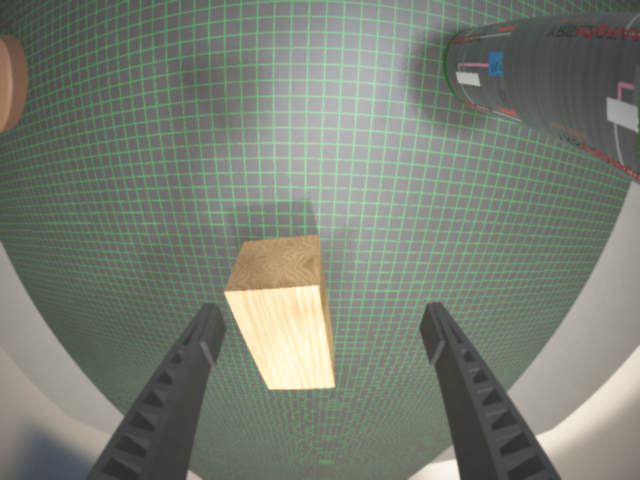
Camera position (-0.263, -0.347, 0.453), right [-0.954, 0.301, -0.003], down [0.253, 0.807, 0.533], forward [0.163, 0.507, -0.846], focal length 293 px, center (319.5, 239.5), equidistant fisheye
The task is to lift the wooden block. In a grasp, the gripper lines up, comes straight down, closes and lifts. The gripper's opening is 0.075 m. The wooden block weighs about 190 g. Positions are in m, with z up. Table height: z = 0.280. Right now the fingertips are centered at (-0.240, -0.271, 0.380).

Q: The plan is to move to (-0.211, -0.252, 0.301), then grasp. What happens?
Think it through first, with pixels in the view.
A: Open fingertips: (231, 254) and (346, 253)
Their height above the table: 0.021 m
Way in: clear.
The fingers overlap it by 0.033 m from their tips.
Width at the pads: 0.054 m
Once gripped, the pads press on it head-on.
Weight: about 190 g
Center of mass: (291, 320), 0.055 m horizontally from the middle of where it's gripped
The pads can hold that.
Answer: It's held firmly, and lifts cleanly.
